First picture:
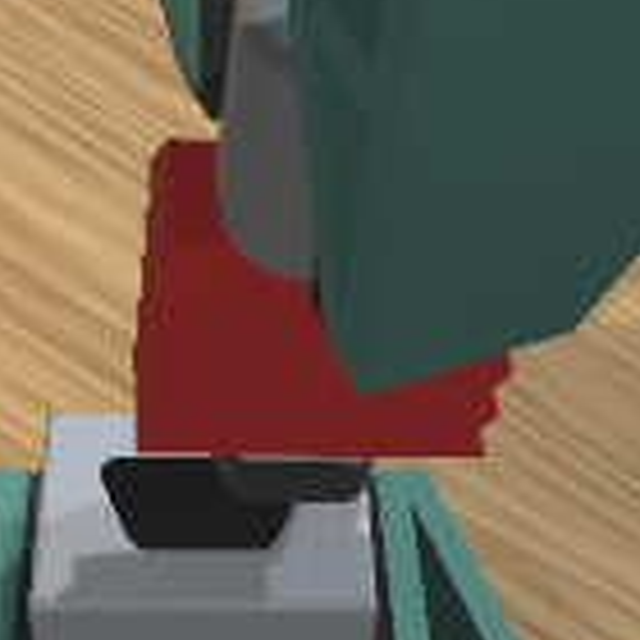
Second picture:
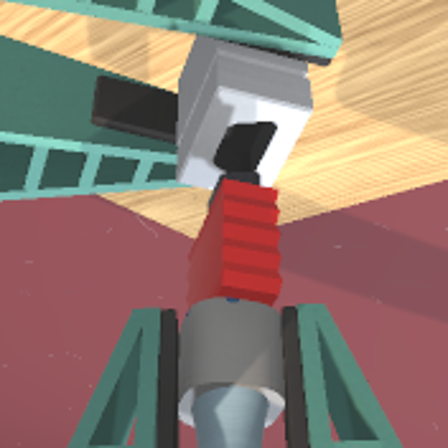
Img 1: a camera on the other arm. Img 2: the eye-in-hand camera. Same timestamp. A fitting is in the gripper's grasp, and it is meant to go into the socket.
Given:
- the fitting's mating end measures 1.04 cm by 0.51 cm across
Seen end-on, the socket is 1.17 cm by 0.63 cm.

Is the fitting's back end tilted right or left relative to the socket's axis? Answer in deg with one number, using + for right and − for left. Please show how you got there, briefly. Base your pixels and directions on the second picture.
Tip at [231, 191]
30 mm back along its center line: [229, 399]
If it were straight, that would be at [238, 388]
The difference has a component of 9.1 px left
At about 9.02 px/mm, that's 9.1 / 9.02 = 1.0 mm
Its back end leans asin(1.0 / 30) = 2° that way, so its tip points right
Answer: -2
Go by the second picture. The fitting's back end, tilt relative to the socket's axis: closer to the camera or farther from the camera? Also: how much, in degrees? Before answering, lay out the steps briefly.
Tip at [231, 191]
30 mm back along its center line: [229, 399]
If it were straight, that would be at [238, 388]
The difference has a component of 11.1 px farther from the camera
At about 4.78 px/mm, that's 11.1 / 4.78 = 2.3 mm
Its back end leans asin(2.3 / 30) = 4° that way, so its tip points closer to the camera
Answer: 4 degrees farther
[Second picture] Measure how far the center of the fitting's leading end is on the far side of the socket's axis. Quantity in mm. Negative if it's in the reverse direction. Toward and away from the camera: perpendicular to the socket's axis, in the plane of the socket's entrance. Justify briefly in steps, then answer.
The second picture: tip at [231, 191], socket at [242, 149]
The first picture: tip at [292, 464], socket at [203, 502]
Let g be the gap along the axis, d the offset away from the second picture's camera, and s the offset to the right in the second picture
s ≈ -1.7 mm
In the second picture it looks 5.6 mm out along the axis: 0.69 g + 0.72 d + 0.01 s = 5.6
In the first picture it looks 4.8 mm across the axis (right is positive): 0.93 d - 0.36 s = 4.8
Solving: g = 3.4 mm, d = 4.5 mm
Answer: 4.5
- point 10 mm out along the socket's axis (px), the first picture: [203, 387]
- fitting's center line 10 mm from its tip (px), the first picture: [317, 344]
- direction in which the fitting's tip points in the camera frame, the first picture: [-0.08, 0.73, 0.68]
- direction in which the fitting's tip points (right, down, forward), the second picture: [0.03, -0.75, 0.67]
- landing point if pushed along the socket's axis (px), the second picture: [230, 173]
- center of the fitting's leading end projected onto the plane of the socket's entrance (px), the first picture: [290, 501]
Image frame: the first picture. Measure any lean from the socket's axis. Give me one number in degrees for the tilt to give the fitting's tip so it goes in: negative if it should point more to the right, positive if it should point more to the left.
-5°
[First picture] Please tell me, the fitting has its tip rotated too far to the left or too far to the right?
Too far to the left.
